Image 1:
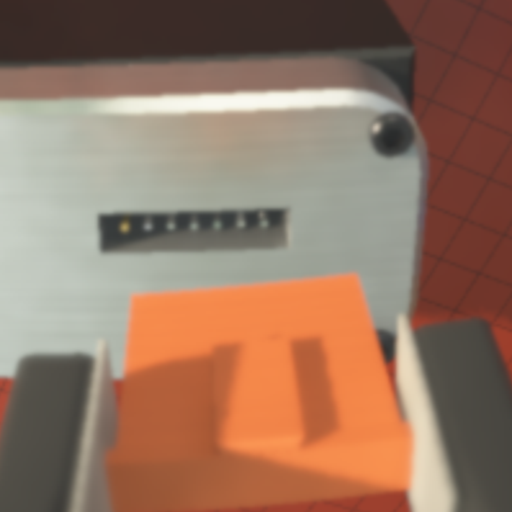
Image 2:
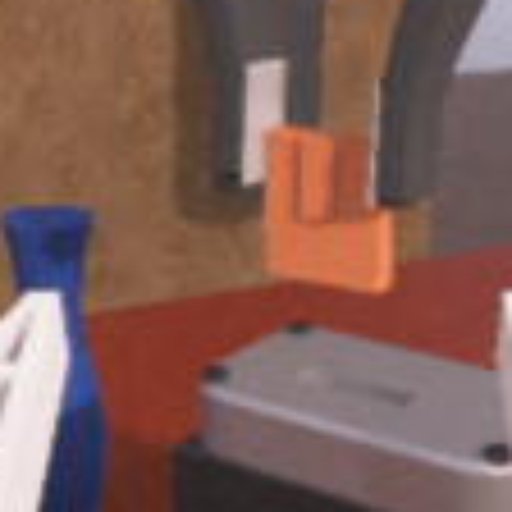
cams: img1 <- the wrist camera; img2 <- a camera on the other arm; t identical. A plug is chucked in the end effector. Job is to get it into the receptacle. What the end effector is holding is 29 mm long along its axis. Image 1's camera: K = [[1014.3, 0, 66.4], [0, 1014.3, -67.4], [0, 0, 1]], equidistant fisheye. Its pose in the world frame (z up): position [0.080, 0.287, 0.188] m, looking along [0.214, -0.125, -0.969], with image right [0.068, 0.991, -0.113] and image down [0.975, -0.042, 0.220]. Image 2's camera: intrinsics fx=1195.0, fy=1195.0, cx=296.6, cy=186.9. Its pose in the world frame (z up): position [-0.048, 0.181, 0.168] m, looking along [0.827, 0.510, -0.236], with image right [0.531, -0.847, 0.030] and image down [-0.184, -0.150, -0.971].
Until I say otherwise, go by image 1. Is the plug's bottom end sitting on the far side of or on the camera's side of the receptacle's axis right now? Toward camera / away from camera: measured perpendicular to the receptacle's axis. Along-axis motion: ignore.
Camera's side
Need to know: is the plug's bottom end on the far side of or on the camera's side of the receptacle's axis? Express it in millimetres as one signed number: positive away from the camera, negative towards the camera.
-2.6
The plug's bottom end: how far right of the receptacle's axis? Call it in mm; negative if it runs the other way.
+5.6
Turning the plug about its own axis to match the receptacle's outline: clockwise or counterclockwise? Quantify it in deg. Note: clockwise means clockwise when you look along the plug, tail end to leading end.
Clockwise, 4 deg
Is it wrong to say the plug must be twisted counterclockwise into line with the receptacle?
Yes
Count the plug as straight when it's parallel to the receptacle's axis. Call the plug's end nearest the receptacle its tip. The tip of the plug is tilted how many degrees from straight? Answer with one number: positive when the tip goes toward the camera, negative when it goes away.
-2°
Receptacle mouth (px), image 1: [194, 231]
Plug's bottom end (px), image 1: [245, 305]
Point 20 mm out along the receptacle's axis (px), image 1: [194, 319]
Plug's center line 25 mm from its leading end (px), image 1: [259, 453]
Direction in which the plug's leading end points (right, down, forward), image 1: [0.11, -0.19, 0.98]
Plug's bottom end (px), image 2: [327, 279]
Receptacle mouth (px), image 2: [354, 386]
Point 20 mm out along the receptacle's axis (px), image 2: [359, 289]
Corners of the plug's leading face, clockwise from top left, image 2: [266, 273], [280, 266], [389, 285], [377, 294]
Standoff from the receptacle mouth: 21.6 mm
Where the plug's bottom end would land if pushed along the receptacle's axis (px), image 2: [323, 384]
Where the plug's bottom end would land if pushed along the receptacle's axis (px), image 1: [238, 211]
